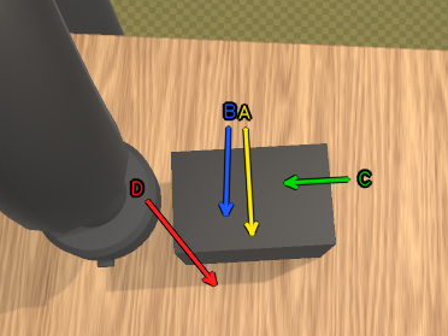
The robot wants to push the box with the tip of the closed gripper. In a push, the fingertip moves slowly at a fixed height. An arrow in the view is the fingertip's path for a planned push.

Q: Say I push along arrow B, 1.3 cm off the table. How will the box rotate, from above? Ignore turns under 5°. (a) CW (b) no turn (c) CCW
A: c
